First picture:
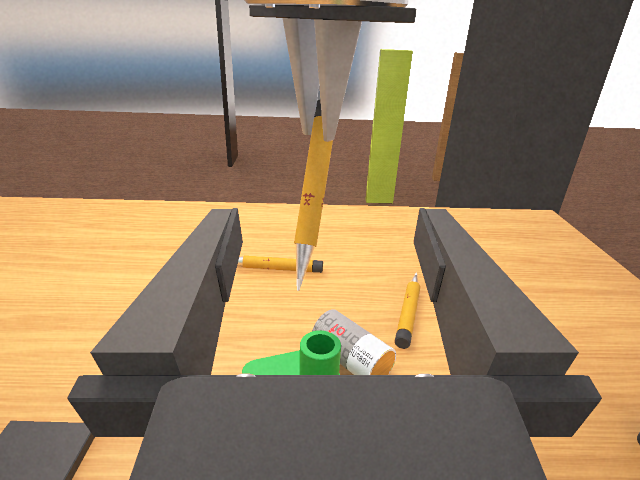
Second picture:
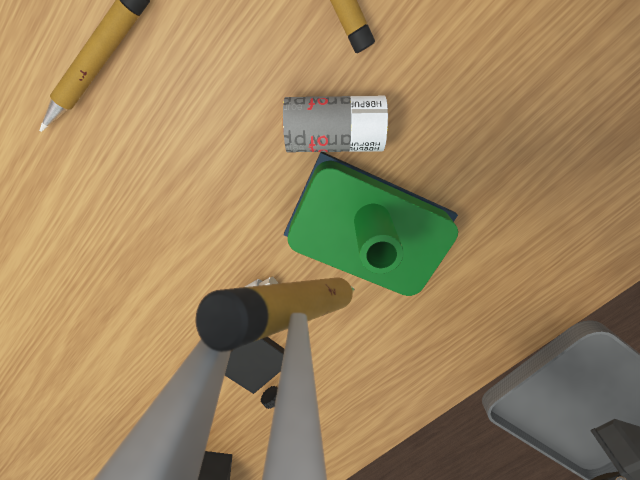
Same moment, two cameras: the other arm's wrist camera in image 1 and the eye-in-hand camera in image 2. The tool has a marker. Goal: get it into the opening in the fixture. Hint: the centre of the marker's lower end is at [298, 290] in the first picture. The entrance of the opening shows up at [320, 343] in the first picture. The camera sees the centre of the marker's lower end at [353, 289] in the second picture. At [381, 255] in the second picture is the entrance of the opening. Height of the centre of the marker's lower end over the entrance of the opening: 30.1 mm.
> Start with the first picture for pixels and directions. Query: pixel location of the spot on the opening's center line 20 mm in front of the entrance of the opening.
[321, 317]

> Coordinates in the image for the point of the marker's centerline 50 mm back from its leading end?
[311, 205]

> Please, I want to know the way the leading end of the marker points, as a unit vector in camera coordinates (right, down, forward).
[-0.15, 0.98, -0.09]

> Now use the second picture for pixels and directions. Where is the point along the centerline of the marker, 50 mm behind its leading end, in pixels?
[318, 297]

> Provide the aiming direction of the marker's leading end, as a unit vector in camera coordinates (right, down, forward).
[0.34, 0.06, 0.94]

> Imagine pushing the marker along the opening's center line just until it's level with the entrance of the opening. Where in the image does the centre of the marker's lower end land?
[350, 259]

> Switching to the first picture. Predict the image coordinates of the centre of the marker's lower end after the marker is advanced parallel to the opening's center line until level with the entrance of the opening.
[297, 330]

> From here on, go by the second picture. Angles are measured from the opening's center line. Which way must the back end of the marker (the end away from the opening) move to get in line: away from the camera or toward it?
Away from the camera

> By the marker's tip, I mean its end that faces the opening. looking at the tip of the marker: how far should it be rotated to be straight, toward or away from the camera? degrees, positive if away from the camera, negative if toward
-32.4°

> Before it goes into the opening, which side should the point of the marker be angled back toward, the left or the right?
It should be angled back toward the left.

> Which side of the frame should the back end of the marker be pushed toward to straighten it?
Right
